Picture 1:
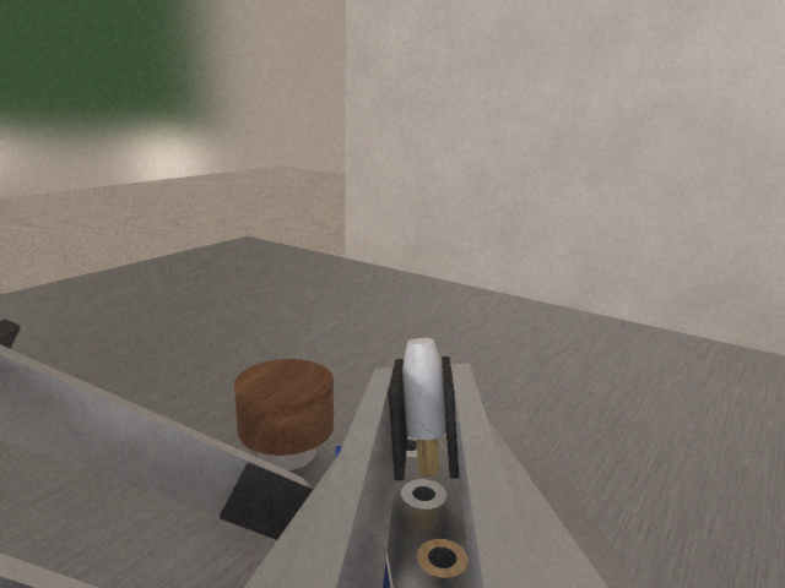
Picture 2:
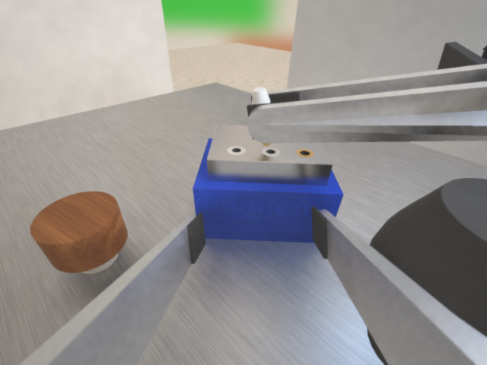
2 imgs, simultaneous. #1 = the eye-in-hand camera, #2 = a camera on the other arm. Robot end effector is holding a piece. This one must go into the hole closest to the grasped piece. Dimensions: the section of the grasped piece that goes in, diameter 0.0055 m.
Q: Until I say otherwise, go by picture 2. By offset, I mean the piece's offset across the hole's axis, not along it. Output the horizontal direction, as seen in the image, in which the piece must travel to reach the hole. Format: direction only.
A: right
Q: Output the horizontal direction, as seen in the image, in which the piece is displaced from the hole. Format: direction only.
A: left
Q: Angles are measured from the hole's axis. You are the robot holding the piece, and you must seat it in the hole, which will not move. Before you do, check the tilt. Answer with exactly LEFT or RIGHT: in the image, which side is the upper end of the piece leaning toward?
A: LEFT
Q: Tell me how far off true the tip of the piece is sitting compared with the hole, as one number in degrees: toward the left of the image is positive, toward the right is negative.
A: -11°
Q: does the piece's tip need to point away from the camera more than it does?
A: no
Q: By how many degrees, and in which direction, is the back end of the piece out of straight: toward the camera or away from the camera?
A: 5°, toward the camera
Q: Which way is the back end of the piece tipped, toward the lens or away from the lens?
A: Toward the lens
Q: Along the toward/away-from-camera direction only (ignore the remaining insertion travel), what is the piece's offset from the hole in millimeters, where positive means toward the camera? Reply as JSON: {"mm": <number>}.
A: {"mm": -1.4}
